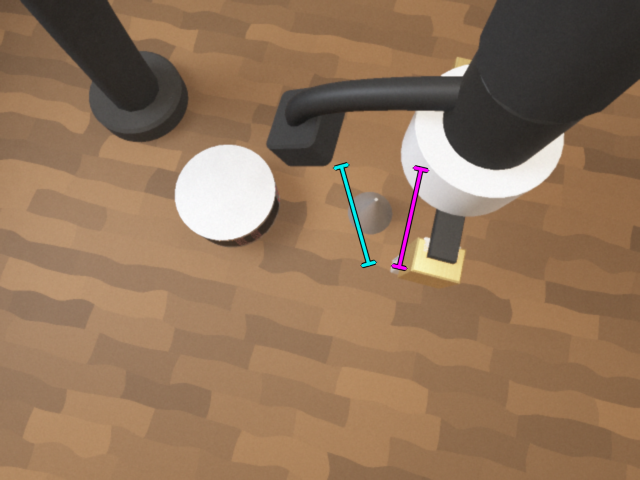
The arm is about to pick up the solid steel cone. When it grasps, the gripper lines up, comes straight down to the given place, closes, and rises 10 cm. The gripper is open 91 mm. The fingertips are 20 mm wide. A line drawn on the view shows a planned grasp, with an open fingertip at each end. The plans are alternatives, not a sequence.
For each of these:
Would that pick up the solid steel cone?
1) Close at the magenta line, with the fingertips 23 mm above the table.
No
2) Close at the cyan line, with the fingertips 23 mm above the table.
No
